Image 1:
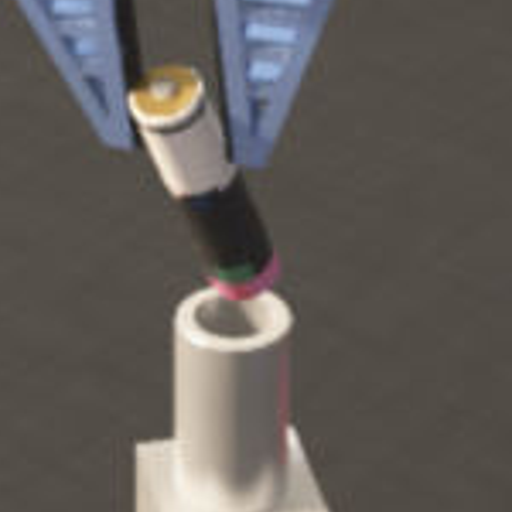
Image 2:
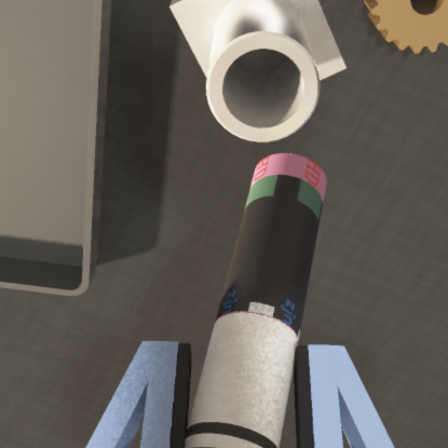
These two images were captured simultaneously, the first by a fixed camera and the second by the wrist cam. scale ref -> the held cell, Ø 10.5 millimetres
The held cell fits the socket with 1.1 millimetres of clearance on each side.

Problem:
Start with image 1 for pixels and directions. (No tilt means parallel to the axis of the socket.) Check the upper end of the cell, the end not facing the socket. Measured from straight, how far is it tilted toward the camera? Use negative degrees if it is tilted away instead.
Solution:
20°
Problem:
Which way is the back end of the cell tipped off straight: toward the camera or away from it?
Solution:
The back end is tipped toward the camera.
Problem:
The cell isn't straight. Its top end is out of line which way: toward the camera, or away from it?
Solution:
toward
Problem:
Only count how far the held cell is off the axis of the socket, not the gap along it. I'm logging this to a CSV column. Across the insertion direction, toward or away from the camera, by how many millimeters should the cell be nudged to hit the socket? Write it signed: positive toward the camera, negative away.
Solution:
-9.2
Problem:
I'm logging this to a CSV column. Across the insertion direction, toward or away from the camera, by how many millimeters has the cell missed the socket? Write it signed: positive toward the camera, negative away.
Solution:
9.2
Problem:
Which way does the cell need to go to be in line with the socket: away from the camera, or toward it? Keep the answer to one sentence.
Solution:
It needs to go away from the camera.
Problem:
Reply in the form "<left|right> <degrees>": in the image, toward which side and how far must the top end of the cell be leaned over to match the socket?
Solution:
right 16
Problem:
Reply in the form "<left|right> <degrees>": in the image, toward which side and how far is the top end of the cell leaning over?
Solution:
left 16
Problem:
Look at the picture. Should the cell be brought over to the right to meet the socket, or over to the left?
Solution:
left
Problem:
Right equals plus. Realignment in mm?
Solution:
-1.9 mm
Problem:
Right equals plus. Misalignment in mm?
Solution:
1.9 mm
